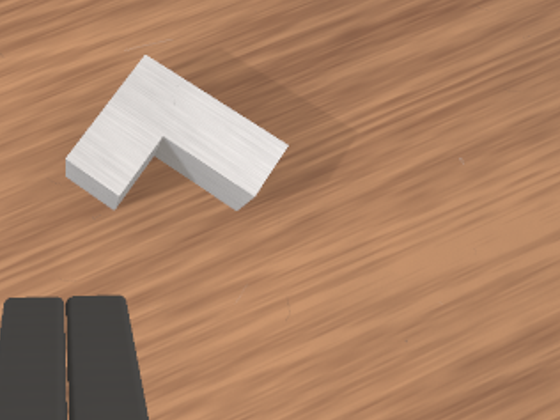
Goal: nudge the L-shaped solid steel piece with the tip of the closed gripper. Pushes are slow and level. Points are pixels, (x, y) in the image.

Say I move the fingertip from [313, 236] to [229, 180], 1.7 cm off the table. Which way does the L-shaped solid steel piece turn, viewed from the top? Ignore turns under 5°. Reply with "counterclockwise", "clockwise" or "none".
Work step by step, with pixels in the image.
In the image, it goes mostly left.
The center of mass is at [167, 140].
The push's line passes through the center of mass.
Pushing left, through the center of mass, slides it with almost no turn.
Answer: none
